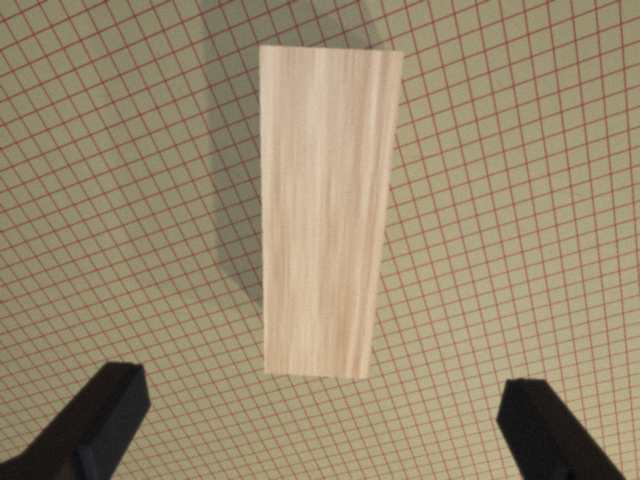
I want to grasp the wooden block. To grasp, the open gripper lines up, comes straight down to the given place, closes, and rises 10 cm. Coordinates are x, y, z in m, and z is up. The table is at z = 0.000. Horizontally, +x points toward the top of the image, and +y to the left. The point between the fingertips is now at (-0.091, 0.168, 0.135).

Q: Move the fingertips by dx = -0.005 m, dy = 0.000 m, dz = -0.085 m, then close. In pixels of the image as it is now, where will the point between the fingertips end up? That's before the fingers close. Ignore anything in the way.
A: (326, 249)

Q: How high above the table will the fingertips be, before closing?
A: 0.050 m

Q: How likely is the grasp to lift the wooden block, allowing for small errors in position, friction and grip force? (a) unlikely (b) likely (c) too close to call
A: a

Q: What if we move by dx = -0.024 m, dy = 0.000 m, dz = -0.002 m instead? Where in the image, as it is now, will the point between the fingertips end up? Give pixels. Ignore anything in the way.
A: (323, 465)

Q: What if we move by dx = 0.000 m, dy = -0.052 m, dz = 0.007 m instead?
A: (593, 426)

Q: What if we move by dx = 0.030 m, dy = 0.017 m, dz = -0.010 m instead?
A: (243, 240)
